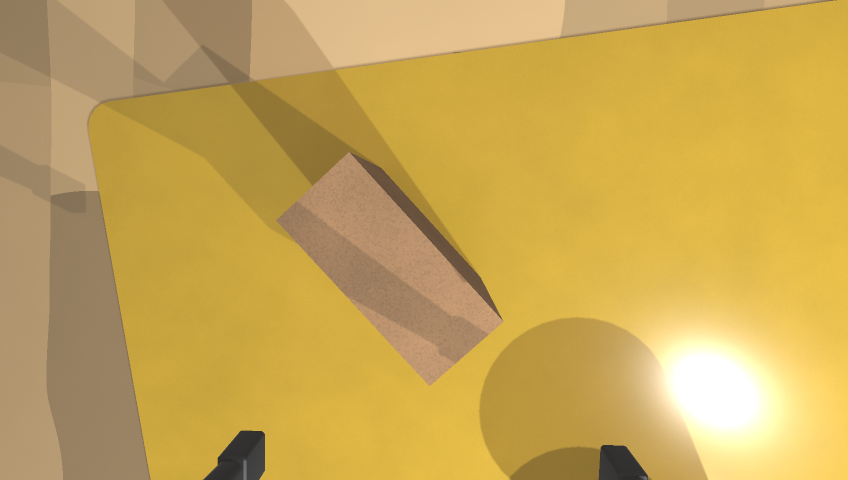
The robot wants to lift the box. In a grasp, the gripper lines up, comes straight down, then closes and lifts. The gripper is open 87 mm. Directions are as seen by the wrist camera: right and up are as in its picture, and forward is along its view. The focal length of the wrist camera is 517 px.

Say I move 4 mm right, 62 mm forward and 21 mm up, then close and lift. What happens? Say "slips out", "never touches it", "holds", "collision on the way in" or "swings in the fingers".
slips out
